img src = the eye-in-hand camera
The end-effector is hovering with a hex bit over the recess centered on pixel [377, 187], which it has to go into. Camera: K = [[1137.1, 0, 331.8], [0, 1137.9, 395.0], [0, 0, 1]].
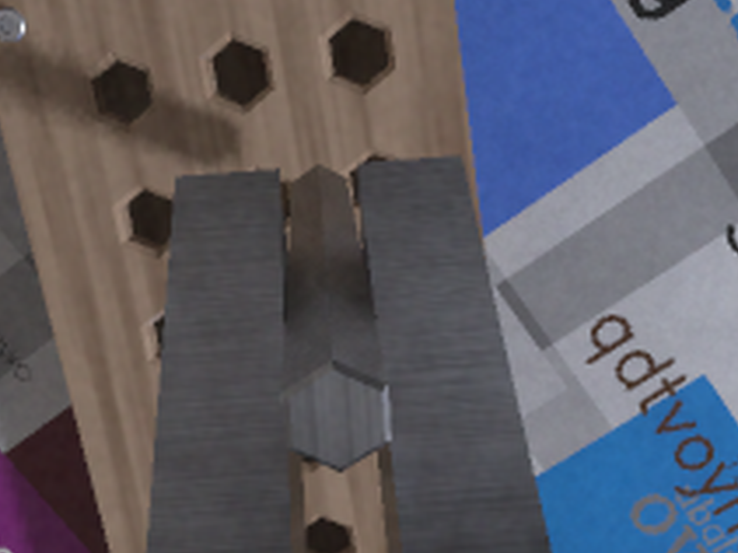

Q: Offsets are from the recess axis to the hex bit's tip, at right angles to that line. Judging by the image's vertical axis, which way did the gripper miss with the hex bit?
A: Up
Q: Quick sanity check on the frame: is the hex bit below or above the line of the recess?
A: Above
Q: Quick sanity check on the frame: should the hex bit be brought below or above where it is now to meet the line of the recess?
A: Below
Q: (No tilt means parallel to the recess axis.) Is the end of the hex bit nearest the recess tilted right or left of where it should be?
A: left
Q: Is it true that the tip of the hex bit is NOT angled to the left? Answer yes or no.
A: no
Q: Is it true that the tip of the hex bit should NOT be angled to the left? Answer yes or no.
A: yes
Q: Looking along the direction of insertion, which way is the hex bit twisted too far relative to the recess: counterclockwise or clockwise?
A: clockwise
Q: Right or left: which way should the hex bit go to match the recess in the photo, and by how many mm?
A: Right, 7.3 mm
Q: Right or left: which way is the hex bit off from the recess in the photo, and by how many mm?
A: Left, 7.3 mm
